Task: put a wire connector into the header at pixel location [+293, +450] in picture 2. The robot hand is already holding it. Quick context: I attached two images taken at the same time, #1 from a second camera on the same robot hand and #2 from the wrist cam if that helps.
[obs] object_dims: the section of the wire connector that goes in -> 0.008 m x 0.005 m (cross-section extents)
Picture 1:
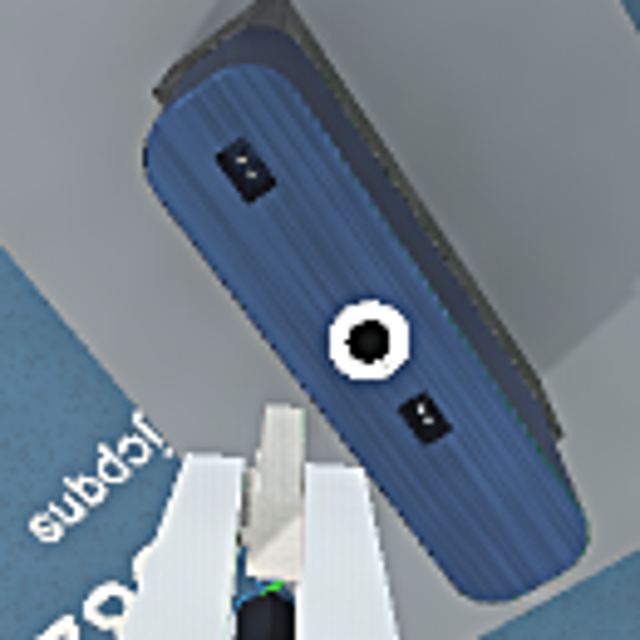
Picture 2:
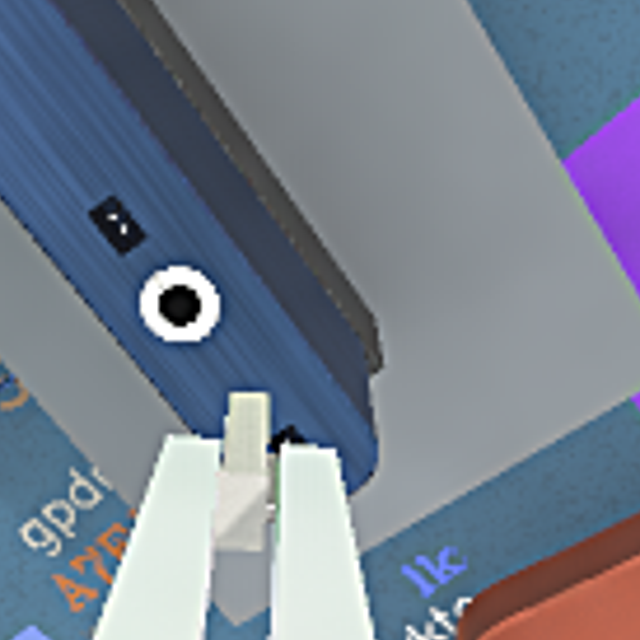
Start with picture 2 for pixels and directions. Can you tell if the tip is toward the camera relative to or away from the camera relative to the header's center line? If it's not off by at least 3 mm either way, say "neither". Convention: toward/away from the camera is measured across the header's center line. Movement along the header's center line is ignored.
Toward

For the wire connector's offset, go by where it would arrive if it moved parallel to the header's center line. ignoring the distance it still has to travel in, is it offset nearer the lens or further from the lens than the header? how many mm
nearer the lens, 23.4 mm

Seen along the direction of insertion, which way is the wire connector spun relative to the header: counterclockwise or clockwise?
It's spun clockwise.

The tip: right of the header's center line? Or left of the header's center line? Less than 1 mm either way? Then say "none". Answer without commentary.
Left

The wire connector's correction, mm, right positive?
6.9 mm
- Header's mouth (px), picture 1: (246, 170)
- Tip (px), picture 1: (282, 435)
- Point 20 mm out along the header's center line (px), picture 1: (237, 206)
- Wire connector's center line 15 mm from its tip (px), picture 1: (278, 494)
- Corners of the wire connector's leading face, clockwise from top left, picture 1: (264, 404), (305, 407), (300, 465), (260, 462)
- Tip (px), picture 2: (247, 420)
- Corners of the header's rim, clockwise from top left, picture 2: (265, 440), (292, 423), (320, 460), (294, 477)
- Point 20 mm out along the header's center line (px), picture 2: (293, 508)
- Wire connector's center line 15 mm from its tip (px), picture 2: (243, 471)
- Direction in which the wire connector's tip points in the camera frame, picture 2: [0.01, -0.45, 0.89]
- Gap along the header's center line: 38.3 mm
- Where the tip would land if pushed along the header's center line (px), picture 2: (256, 318)
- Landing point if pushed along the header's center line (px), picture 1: (289, 328)
